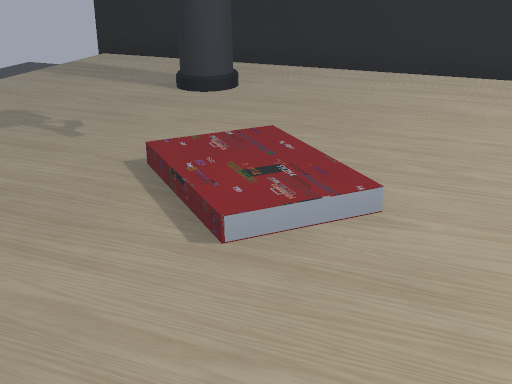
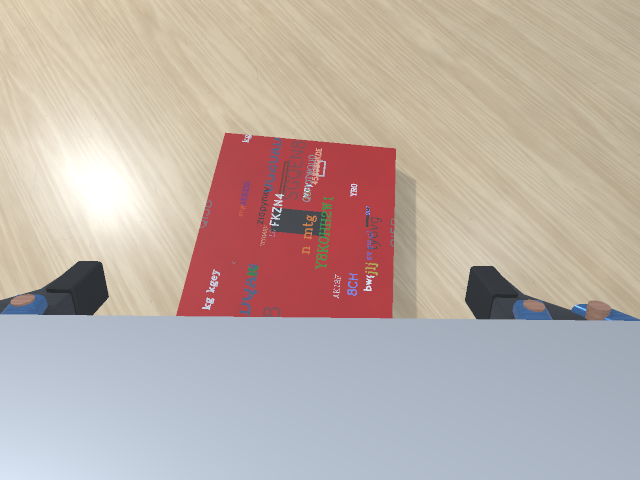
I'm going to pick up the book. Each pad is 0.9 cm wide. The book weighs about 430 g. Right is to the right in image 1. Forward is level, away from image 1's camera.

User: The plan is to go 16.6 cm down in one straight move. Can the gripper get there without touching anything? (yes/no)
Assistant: no
